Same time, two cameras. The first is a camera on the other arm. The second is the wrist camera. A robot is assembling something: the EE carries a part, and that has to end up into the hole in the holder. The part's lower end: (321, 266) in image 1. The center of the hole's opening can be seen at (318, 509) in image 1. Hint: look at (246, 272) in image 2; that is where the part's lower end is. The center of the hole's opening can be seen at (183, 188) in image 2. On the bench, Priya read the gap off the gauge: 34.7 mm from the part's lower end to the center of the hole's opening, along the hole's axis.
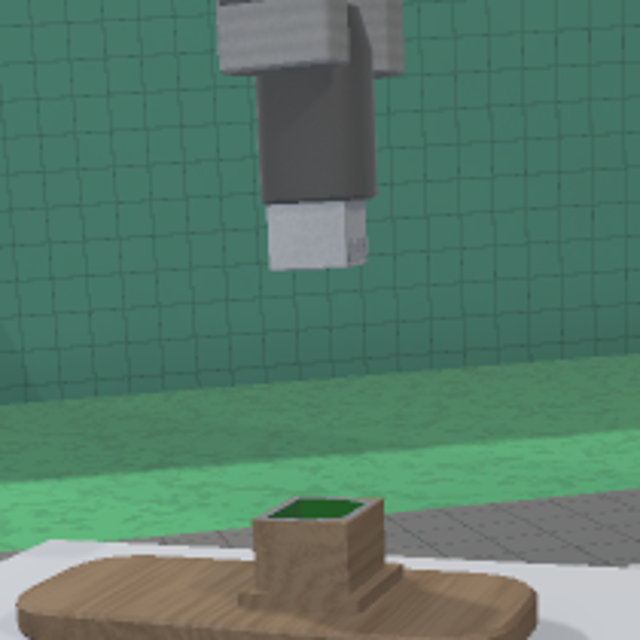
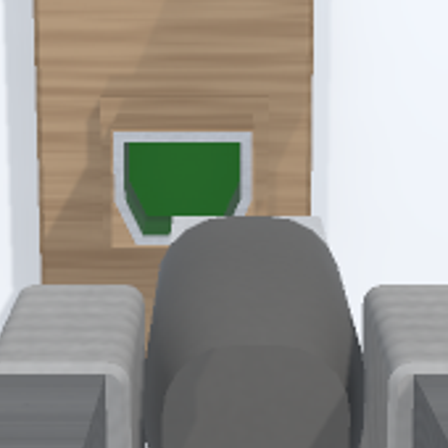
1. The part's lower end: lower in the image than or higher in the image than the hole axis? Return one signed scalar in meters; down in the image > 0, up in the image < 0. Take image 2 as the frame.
0.000

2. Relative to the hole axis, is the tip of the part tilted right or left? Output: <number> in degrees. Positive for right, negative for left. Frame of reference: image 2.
0

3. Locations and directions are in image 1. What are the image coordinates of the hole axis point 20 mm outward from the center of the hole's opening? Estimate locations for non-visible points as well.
(311, 372)

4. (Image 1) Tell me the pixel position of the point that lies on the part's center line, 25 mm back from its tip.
(314, 90)

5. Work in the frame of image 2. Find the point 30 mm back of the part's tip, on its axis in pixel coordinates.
(253, 400)

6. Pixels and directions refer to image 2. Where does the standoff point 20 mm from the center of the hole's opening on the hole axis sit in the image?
(178, 232)

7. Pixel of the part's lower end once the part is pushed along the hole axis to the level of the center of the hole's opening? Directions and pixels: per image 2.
(239, 187)

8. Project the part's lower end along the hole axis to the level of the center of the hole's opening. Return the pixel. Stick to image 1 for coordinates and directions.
(333, 499)

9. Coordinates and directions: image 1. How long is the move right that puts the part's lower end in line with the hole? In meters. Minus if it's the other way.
-0.002
